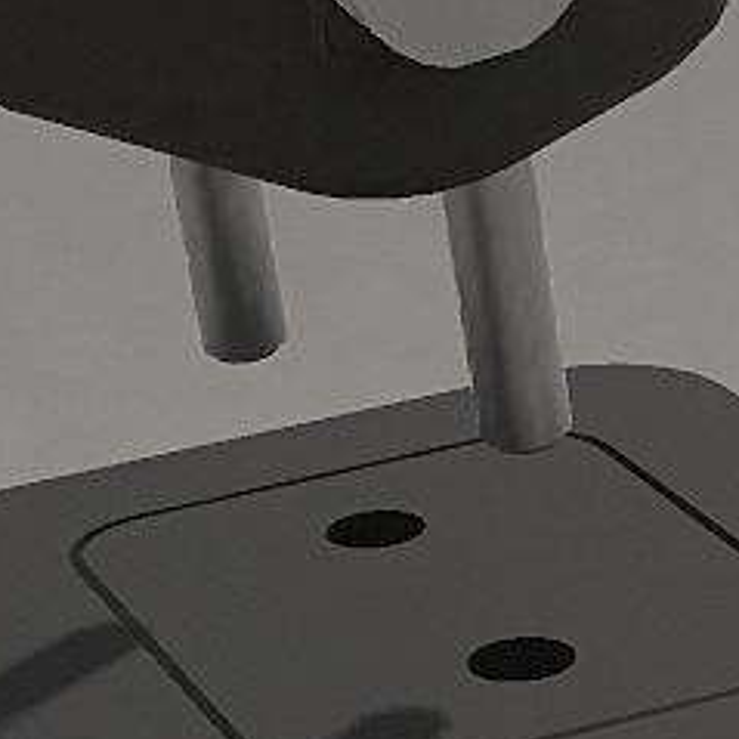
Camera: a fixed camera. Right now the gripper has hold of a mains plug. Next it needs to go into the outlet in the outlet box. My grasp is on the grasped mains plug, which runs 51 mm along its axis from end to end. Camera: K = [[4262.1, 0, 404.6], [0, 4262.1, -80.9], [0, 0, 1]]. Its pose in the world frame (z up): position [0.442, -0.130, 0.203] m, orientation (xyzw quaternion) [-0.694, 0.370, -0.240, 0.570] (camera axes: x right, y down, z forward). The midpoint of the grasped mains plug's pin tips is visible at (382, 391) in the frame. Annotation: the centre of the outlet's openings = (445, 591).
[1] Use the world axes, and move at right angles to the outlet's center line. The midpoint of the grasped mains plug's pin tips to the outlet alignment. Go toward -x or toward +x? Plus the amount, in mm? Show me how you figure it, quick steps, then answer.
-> Move to the right ≈ 2.1 mm, along [0.64, -0.77, 0.00]
Move further from the camera ≈ -0.6 mm, along [0.77, 0.64, 0.00]
x: 2.1 × 0.64 + -0.6 × 0.77 = 0.9 mm
Answer: 0.9 mm +x
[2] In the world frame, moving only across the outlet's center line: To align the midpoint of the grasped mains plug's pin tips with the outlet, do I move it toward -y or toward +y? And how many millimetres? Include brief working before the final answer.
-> Move to the right ≈ 2.1 mm, along [0.64, -0.77, 0.00]
Move further from the camera ≈ -0.6 mm, along [0.77, 0.64, 0.00]
y: 2.1 × -0.77 + -0.6 × 0.64 = -2.0 mm
Answer: 2.0 mm -y
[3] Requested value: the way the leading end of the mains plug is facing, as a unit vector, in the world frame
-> [0.14, 0.03, -0.99]
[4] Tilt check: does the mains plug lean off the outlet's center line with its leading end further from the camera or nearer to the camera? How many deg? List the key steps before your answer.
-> Leading end at (382, 391)
10 mm back along its center line: (351, 204)
If it were straight, that would be at (364, 193)
The difference has a component of 7.8 px nearer to the camera
At about 6.27 px/mm, that's 7.8 / 6.27 = 1.2 mm
Its back end leans asin(1.2 / 10) = 7° that way, so its leading end points further from the camera
Answer: 7° further
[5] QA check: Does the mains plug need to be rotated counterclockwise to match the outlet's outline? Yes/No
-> No
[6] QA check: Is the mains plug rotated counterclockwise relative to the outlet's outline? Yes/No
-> Yes
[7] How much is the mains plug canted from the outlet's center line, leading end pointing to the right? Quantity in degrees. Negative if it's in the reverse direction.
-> +4
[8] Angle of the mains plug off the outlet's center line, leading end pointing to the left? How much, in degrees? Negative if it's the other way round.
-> -4
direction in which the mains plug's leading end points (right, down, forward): [0.15, 0.92, 0.35]
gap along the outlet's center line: 10.3 mm
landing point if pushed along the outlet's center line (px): (401, 590)
